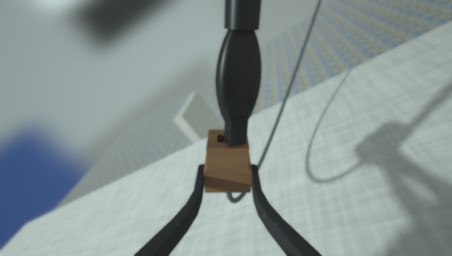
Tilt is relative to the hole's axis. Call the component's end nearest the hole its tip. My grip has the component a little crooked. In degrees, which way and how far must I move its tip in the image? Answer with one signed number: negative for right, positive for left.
-2°

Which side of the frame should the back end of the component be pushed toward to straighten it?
Left

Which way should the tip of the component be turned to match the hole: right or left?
Right

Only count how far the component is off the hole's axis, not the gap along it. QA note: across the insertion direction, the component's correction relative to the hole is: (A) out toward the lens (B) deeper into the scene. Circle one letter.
B

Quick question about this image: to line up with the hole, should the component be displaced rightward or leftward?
It should be displaced leftward.

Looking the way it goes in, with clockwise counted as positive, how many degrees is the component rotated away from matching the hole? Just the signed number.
-22

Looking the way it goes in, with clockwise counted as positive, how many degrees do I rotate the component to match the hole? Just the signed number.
+22

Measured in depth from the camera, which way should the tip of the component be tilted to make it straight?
Away from the camera

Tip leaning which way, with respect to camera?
Toward the camera.
